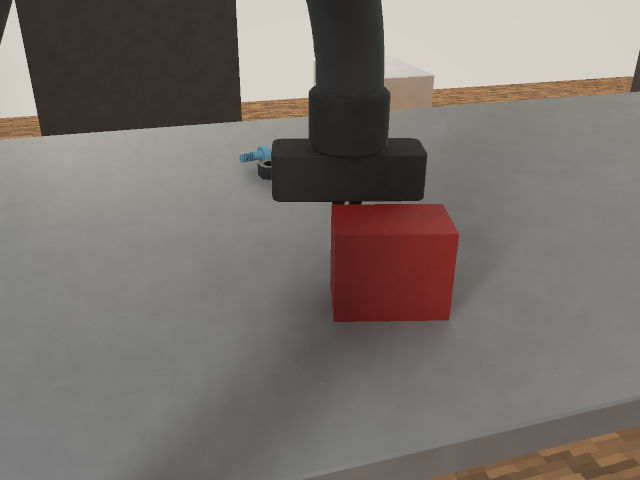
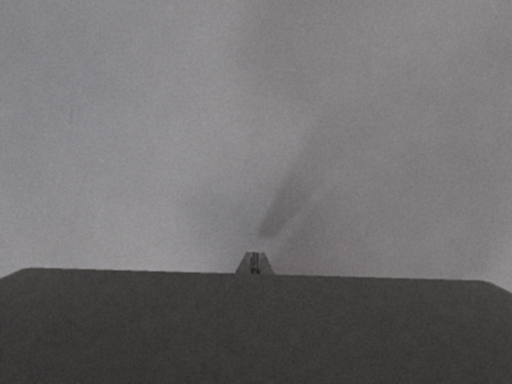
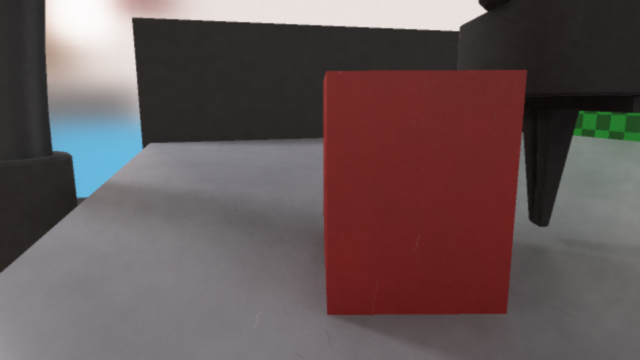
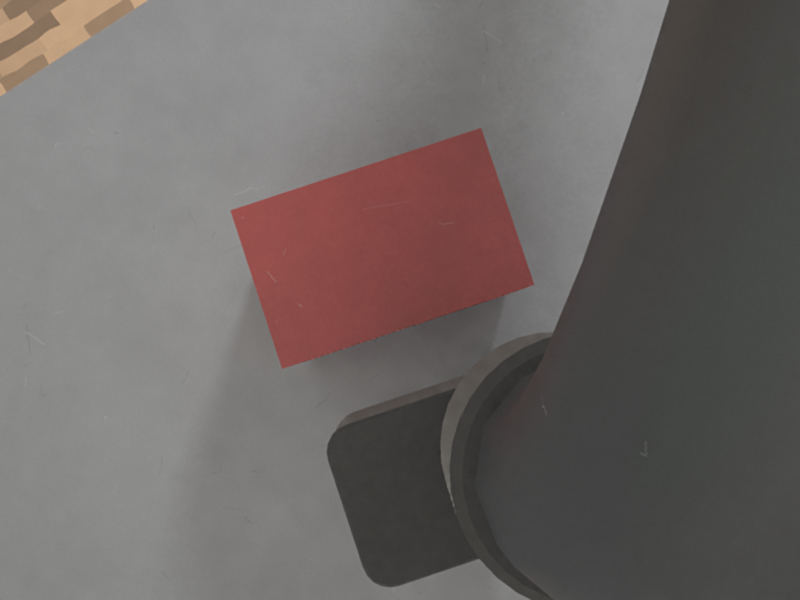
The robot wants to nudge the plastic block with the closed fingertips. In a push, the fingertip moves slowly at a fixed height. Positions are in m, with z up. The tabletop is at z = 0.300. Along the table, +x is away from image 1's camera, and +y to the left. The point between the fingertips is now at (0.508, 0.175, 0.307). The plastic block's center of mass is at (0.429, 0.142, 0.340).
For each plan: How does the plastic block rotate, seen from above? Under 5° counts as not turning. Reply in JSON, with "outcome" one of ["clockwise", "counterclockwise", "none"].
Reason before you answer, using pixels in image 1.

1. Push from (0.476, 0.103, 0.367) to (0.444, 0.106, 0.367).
Center of mass: (389, 261)
Path: (429, 209) to (431, 224)
Looking along the push, its line passes 0.033 m left of the center of mass.
Pushing on the left turns it clockwise.
Answer: {"outcome": "clockwise"}
